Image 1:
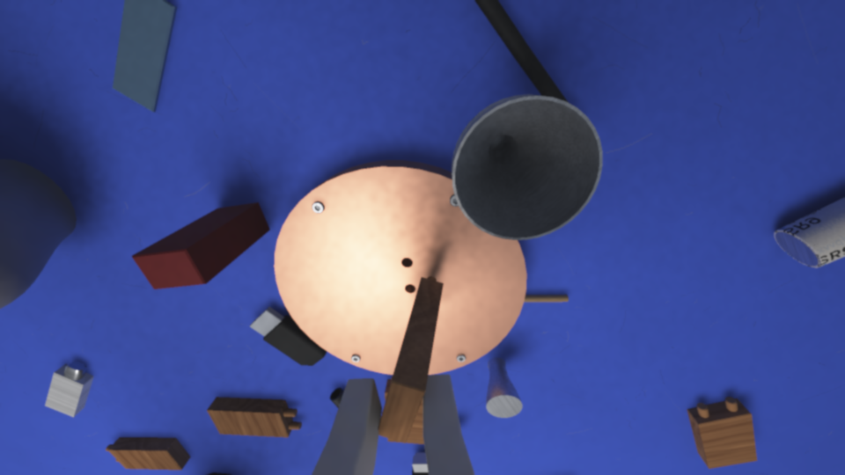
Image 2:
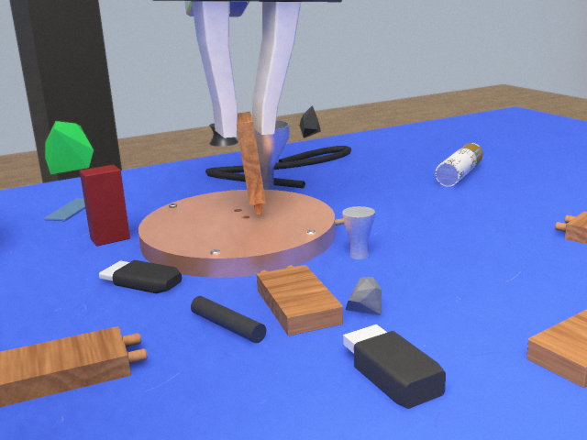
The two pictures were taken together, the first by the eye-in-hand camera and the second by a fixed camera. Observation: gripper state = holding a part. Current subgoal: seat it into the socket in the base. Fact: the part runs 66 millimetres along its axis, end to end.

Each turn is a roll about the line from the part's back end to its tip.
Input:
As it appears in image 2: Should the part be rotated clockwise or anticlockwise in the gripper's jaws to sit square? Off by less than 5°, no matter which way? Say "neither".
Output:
Anticlockwise
